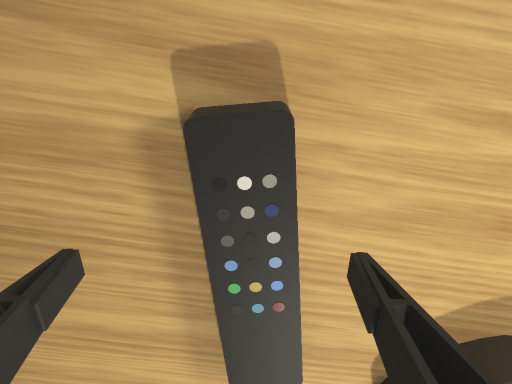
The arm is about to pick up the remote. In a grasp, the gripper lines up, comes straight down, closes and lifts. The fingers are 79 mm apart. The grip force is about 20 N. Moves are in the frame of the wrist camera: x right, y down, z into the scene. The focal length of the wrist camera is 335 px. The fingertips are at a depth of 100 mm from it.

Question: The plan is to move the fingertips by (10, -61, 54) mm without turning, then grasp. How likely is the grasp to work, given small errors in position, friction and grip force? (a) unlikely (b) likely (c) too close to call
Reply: c

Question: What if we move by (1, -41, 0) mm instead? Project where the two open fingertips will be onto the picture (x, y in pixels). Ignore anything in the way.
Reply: (84, 123) and (350, 128)

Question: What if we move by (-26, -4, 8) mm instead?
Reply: (14, 244) and (262, 247)

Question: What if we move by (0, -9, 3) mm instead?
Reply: (87, 230) and (345, 233)

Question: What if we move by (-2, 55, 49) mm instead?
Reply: (136, 362) and (314, 363)

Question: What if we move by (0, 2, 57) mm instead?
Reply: (145, 241) and (315, 243)

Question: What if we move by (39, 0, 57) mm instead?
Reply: (228, 236) and (396, 238)

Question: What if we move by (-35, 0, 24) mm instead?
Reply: (21, 247) and (236, 250)

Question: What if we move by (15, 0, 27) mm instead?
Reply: (160, 246) and (369, 249)
